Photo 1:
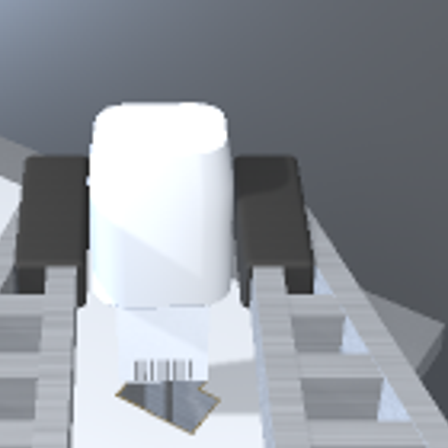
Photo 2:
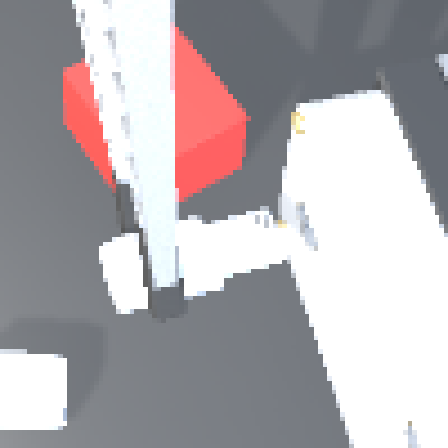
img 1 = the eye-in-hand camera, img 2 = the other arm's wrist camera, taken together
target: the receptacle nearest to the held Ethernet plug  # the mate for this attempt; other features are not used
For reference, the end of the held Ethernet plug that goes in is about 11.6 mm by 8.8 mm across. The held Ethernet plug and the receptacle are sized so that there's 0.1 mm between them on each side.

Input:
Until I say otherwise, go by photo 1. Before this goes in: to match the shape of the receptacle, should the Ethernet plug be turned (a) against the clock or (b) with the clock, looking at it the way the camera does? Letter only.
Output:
b
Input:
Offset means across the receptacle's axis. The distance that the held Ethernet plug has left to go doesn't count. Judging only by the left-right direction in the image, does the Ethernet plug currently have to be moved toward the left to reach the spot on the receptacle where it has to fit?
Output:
No
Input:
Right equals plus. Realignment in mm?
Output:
0.7 mm
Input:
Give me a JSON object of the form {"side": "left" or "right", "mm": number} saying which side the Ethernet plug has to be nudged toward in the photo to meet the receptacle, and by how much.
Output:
{"side": "right", "mm": 0.7}
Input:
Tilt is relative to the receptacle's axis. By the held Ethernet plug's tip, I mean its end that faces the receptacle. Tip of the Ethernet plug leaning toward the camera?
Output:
Yes
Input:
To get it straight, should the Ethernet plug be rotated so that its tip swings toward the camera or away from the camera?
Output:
Away from the camera
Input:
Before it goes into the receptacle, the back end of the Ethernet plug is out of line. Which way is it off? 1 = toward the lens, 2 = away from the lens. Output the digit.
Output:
2
